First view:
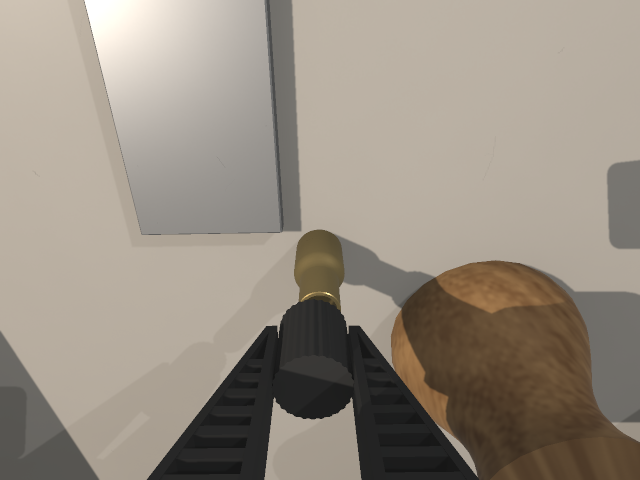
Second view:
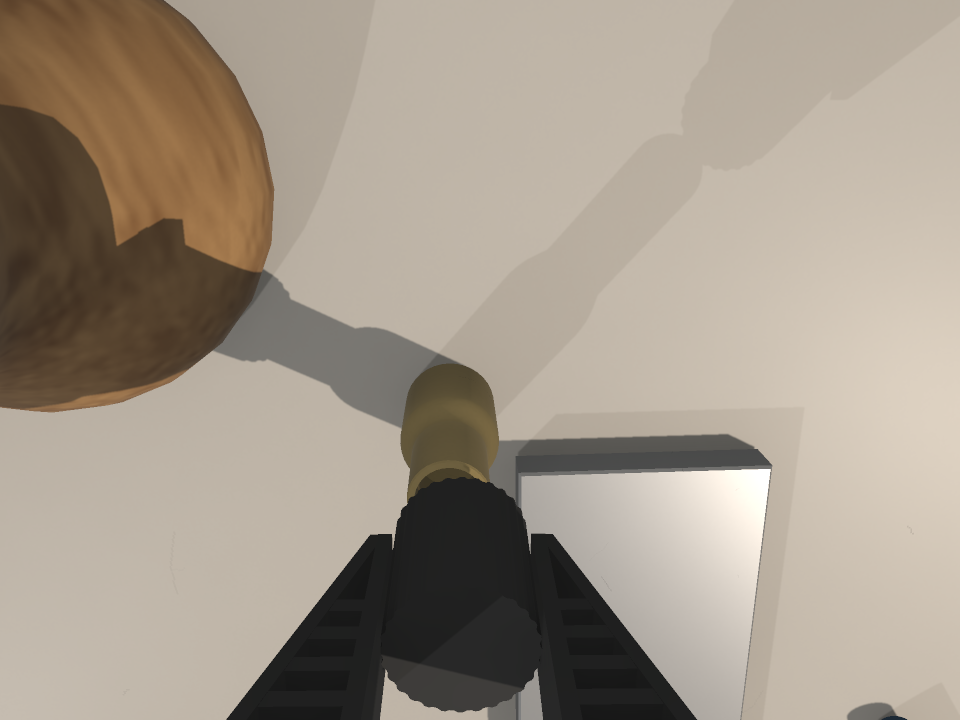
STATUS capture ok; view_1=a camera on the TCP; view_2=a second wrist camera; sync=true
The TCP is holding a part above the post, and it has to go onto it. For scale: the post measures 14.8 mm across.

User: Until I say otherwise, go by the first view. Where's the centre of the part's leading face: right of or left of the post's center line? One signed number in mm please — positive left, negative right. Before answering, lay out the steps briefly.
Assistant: Leading end at (313,327), post at (319,310)
Gap along the axis ≈ 10.1 mm
Pushed straight on, it lands at (313,308)
Its miss has a component of 5.9 px left
Scale that way ≈ 2.94 px/mm
Offset = 5.9 / 2.94 = 2.0 mm
Answer: 2.0
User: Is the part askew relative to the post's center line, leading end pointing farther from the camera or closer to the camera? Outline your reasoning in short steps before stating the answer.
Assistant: If it were straight, the part would be seen about 39° from end-on
It's seen about 35° from end-on
Its rear end leans 39 - 35 = 4° closer to the camera, so its leading end points farther from the camera
Answer: farther
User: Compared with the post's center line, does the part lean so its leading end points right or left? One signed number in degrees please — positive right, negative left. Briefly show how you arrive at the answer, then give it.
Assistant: Leading end at (313,327)
20 mm back along its center line: (313,372)
If it were straight, that would be at (312,376)
The difference has a component of 0.9 px right
At about 3.73 px/mm, that's 0.9 / 3.73 = 0.2 mm
Its rear end leans asin(0.2 / 20) = 1° that way, so its leading end points left
Answer: -1
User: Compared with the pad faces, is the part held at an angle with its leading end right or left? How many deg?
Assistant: 0 degrees
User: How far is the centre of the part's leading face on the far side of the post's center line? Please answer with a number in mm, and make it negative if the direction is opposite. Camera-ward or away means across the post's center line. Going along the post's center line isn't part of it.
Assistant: -0.6
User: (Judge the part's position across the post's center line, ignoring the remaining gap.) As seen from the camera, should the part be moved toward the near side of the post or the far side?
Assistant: far
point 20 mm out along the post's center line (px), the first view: (319,351)
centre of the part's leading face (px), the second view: (461,533)
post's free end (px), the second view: (449,499)
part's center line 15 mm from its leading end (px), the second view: (461,595)
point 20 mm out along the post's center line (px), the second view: (448,565)
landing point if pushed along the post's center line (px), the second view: (460,502)
